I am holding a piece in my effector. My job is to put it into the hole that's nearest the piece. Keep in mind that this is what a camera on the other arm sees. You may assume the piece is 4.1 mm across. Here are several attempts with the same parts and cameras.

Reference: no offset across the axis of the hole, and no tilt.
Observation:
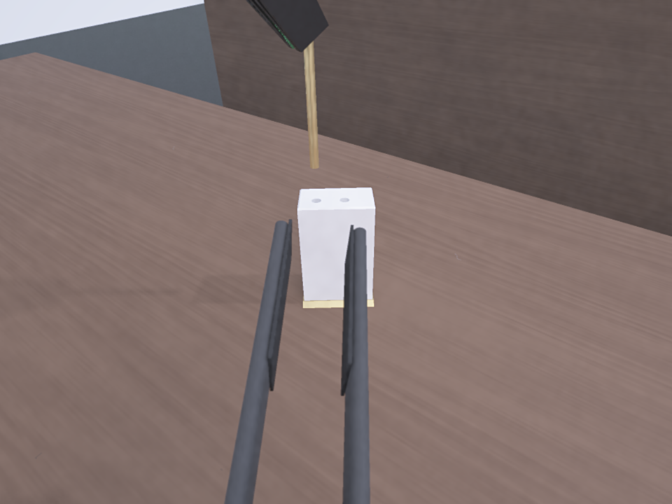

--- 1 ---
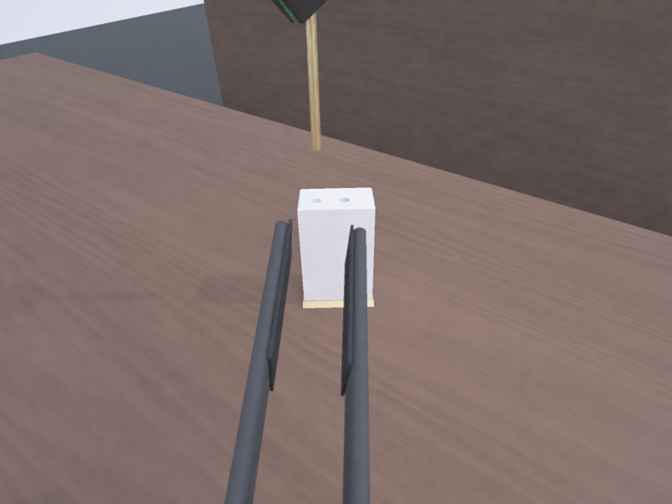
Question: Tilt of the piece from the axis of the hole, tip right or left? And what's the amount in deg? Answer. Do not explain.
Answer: 0°
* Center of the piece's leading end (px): (316, 148)
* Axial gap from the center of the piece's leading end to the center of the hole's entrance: 27.1 mm

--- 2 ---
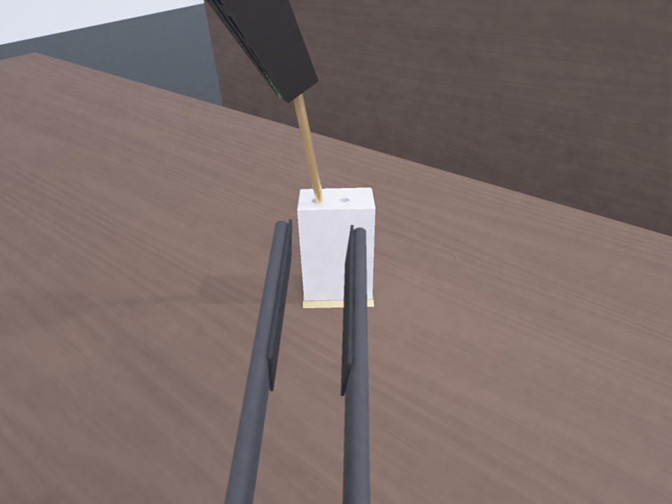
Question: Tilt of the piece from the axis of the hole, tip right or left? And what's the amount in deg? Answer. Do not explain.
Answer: Right, 8°
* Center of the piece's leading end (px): (319, 200)
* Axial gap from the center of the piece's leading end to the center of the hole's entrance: 1.4 mm
